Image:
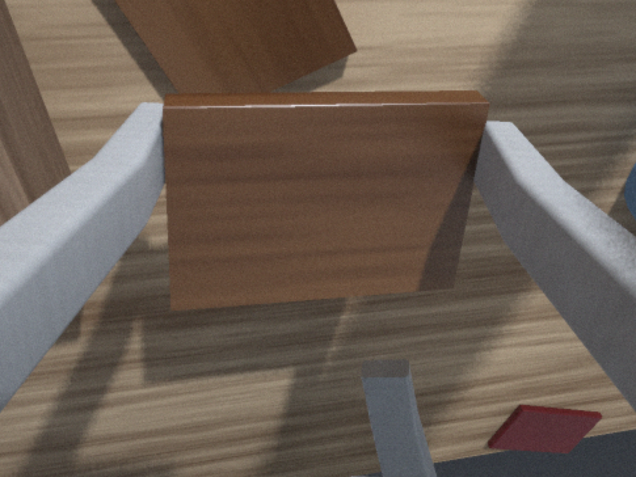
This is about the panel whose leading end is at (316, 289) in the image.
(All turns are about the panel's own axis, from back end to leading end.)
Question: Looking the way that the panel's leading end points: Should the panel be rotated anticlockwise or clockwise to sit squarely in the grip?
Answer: clockwise
